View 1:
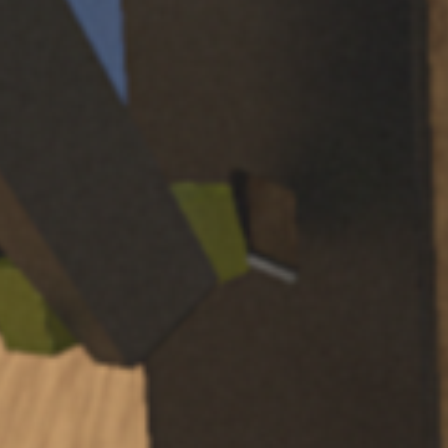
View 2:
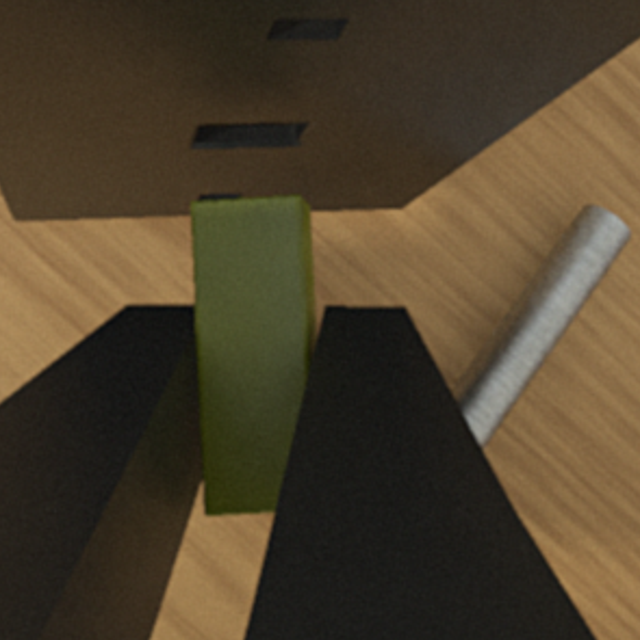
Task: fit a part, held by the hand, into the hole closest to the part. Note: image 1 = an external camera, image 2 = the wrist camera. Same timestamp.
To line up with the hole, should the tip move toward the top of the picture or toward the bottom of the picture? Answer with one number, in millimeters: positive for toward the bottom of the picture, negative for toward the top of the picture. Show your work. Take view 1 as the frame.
Tip at (214, 225), hole at (263, 223)
Gap along the axis ≈ 6.1 mm
Pushed straight in, it lands at (260, 209)
Its miss has a component of 14.8 px toward the top of the picture
Scale that way ≈ 9.82 px/mm
Offset = 14.8 / 9.82 = 1.5 mm
Answer: 1.5
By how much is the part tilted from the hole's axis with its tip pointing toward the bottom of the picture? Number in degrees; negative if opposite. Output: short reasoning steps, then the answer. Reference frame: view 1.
Tip at (214, 225)
20 mm back along its center line: (58, 294)
If it were straight, that would be at (56, 282)
The difference has a component of 11.4 px toward the bottom of the picture
At about 10.25 px/mm, that's 11.4 / 10.25 = 1.1 mm
Its back end leans asin(1.1 / 20) = 3° that way, so its tip points toward the top of the picture
Answer: -3
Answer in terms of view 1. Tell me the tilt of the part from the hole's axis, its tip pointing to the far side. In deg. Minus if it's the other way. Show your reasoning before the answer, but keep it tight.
If it were straight, the part would be seen about 55° from end-on
It's seen about 57° from end-on
Its back end leans 57 - 55 = 2° to the far side, so its tip points to the near side
Answer: -2
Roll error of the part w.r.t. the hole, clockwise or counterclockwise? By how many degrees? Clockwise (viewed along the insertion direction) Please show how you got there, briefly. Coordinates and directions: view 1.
Across its tip, its midline runs from (203, 183) to (225, 268)
Matched to the hole, that would run from (210, 185) to (218, 266)
So it's rolled about 14° counterclockwise
Answer: Counterclockwise, 14 degrees
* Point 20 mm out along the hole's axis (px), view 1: (108, 279)
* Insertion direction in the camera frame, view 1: [0.80, -0.24, 0.55]
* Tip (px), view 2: (252, 202)
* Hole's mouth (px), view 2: (252, 136)
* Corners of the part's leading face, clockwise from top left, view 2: (188, 201), (300, 194), (310, 204), (207, 210)
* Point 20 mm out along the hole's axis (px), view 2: (263, 370)
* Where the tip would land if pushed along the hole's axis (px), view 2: (248, 132)
